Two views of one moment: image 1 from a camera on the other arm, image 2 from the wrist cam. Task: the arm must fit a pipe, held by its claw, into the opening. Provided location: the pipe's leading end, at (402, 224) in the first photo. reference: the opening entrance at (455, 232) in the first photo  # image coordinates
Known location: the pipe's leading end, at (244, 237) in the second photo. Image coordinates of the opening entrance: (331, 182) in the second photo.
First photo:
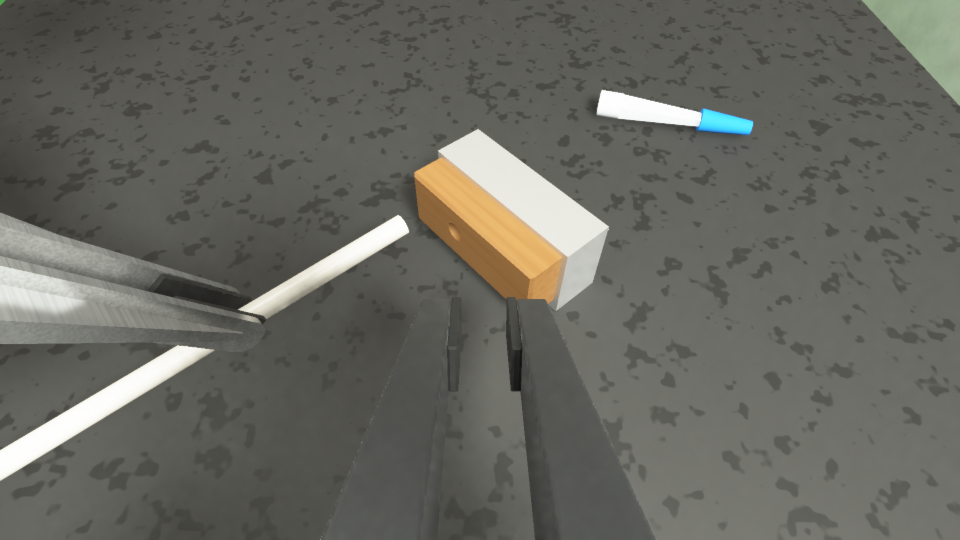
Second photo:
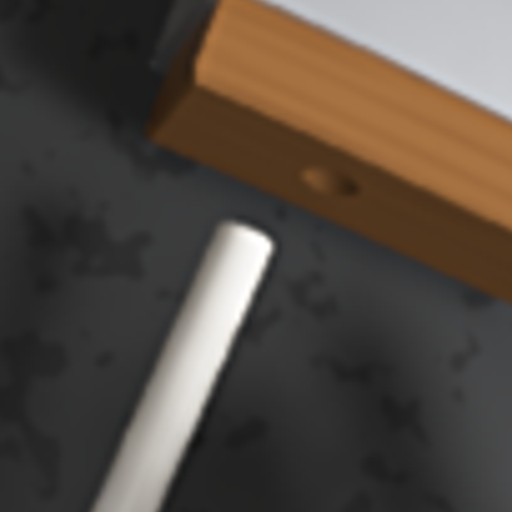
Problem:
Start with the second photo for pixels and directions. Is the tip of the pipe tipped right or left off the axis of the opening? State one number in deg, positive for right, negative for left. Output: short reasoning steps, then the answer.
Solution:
Tip at (244, 237)
30 mm back along its center line: (144, 465)
If it were straight, that would be at (164, 469)
The difference has a component of 20.6 px left
At about 8.73 px/mm, that's 20.6 / 8.73 = 2.4 mm
Its tail end leans asin(2.4 / 30) = 5° that way, so its tip points right
So: 5

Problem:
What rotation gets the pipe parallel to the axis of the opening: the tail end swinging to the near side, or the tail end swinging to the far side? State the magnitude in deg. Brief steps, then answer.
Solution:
If it were straight, the pipe would be seen about 68° from end-on
It's seen about 72° from end-on
Its tail end leans 72 - 68 = 4° to the far side, so its tip points to the near side
So: 4° to the near side

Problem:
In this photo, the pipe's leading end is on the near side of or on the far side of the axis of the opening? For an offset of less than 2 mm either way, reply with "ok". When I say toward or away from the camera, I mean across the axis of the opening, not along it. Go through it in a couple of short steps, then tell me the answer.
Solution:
The second photo: tip at (244, 237), opening at (331, 182)
The first photo: tip at (402, 224), opening at (455, 232)
Let g be the gap along the axis, d the offset away from the second photo's camera, and s the offset to the right in the second photo
s ≈ -7.9 mm
In the second photo it looks 9.5 mm out along the axis: 0.91 g + 0.42 d + 0.01 s = 9.5
In the first photo it looks -11.4 mm across the axis (down is positive): 0.75 d + 0.66 s = -11.4
Solving: g = 14.3 mm, d = -8.2 mm
So: Near side
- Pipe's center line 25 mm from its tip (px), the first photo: (337, 263)
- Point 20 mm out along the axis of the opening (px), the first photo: (407, 261)
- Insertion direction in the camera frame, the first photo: [0.76, -0.51, 0.41]
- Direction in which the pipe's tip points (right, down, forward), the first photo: [0.79, -0.52, 0.31]
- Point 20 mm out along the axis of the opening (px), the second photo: (284, 322)
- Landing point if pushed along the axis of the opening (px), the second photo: (280, 135)
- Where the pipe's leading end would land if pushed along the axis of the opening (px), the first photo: (436, 204)
